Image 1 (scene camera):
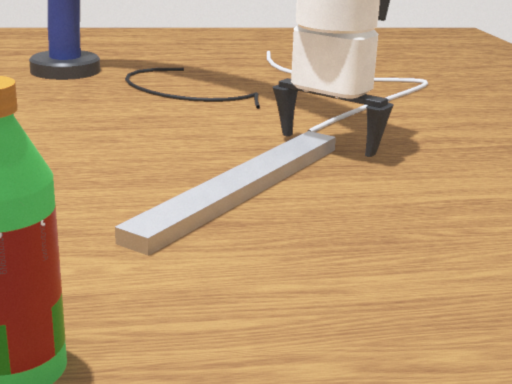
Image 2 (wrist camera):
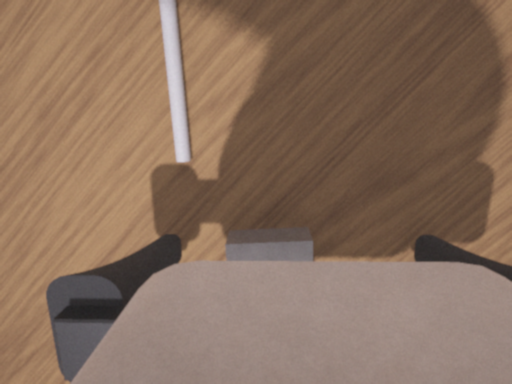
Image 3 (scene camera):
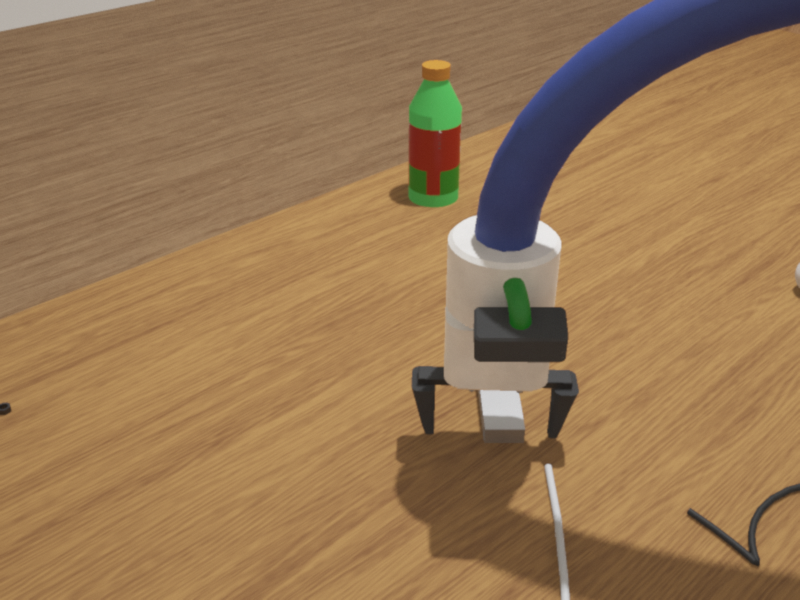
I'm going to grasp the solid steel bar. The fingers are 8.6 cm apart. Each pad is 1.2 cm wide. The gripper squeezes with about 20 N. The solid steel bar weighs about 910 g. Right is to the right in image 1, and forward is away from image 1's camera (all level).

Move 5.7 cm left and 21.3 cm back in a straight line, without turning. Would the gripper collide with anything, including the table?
Yes
